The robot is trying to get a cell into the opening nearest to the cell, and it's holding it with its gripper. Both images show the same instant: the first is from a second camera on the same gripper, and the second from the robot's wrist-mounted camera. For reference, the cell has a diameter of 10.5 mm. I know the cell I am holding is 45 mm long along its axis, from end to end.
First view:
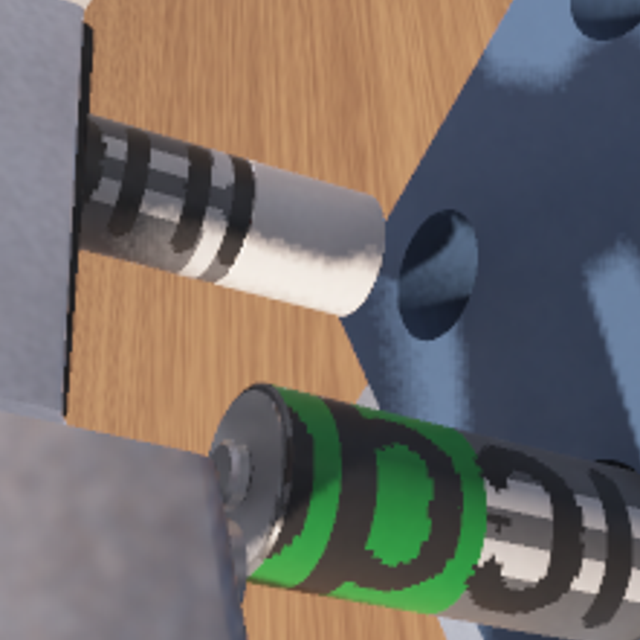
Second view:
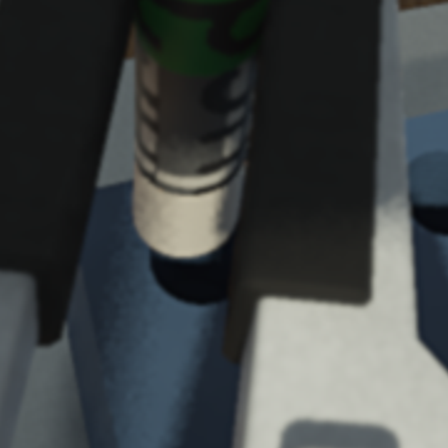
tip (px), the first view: (356, 255)
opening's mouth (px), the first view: (435, 274)
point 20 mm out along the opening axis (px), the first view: (224, 212)
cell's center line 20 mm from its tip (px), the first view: (138, 195)
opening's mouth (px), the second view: (202, 255)
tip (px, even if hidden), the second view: (186, 211)
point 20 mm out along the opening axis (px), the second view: (220, 158)
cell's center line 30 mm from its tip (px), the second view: (199, 34)
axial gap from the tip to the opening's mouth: 6 mm
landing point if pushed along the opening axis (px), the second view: (182, 238)
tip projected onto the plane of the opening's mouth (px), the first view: (416, 272)

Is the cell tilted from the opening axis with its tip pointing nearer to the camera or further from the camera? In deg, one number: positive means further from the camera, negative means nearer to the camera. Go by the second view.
-1

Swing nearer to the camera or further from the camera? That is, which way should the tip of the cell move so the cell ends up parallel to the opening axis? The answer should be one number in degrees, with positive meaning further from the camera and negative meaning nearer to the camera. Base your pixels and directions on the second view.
1

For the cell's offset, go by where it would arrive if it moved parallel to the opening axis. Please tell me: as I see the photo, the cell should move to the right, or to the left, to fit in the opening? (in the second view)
To the right

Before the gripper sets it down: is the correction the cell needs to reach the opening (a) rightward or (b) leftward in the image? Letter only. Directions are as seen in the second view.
a

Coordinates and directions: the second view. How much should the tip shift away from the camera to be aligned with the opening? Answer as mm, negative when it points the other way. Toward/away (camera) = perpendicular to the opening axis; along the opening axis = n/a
-2

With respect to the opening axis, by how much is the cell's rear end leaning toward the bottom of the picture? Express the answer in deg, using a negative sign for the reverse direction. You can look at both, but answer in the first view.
1

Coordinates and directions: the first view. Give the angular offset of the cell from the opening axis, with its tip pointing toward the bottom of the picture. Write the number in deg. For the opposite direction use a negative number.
-1
